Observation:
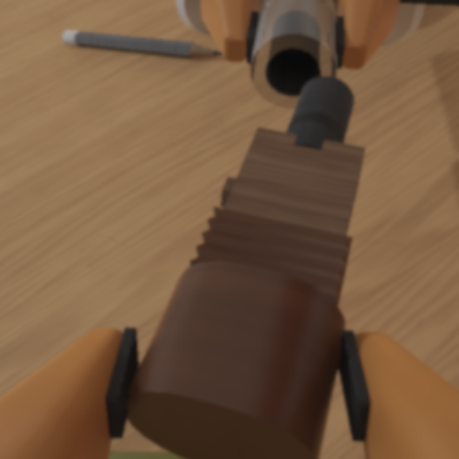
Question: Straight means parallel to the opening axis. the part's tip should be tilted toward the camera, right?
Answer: no
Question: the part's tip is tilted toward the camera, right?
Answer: yes
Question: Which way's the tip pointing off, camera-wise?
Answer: Toward the camera.
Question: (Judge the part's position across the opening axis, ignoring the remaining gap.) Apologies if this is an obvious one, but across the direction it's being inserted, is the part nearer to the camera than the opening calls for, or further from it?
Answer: nearer
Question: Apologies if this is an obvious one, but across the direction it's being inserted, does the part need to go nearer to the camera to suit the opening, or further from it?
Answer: further
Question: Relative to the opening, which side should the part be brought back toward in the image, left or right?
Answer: Left
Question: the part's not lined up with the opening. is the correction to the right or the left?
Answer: to the left
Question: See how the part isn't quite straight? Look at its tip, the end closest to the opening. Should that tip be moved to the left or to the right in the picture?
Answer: Left
